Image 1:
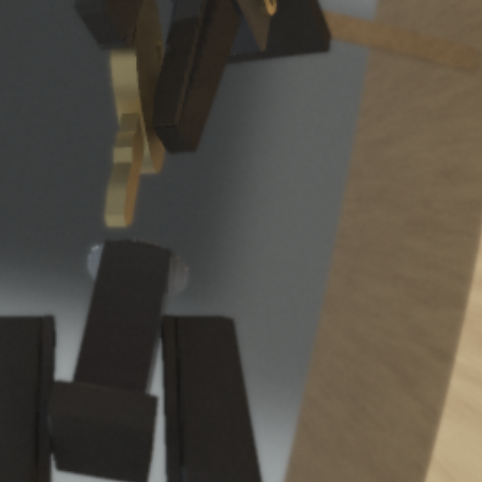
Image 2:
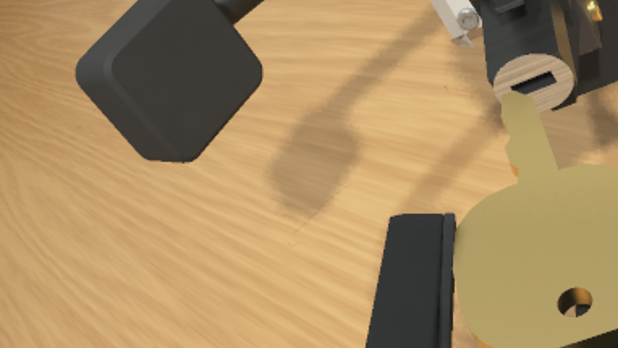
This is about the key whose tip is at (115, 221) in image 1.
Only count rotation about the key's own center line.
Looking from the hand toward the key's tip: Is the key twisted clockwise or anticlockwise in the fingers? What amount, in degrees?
15 degrees anticlockwise

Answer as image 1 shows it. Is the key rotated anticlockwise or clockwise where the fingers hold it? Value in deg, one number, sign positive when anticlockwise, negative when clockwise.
-15

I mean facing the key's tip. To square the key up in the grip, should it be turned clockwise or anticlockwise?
Anticlockwise

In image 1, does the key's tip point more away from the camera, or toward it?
Toward
